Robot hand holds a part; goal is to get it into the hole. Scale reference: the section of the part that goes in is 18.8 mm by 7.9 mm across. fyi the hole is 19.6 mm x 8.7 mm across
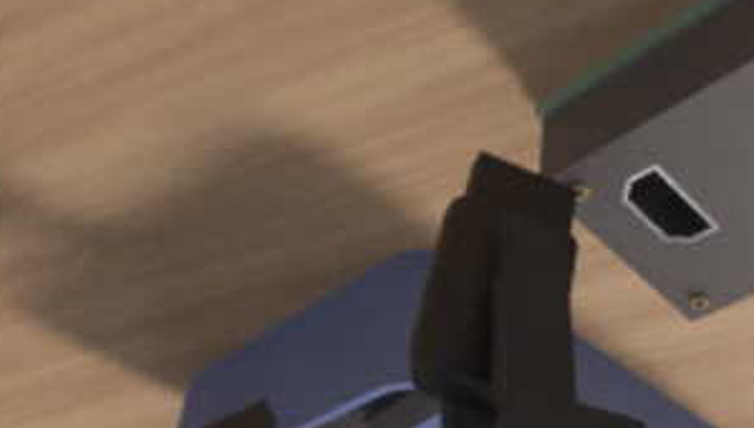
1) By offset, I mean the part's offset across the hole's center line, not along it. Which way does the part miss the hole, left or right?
left

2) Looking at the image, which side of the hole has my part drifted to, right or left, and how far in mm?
Left, 26.7 mm

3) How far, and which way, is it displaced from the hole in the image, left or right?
26.7 mm left

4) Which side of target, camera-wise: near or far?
Near.

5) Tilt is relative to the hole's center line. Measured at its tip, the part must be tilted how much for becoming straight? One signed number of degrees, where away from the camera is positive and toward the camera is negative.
+6°

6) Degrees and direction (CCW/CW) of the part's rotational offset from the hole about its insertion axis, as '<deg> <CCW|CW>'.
24 CCW

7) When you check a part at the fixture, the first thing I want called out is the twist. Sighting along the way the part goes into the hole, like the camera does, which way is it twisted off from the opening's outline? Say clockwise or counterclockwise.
counterclockwise

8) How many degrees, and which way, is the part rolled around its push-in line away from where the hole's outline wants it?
24° counterclockwise.

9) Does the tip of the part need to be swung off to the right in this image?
No.

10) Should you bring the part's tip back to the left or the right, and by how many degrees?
The left, 6°

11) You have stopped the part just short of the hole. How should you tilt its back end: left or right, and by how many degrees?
Right, 6°
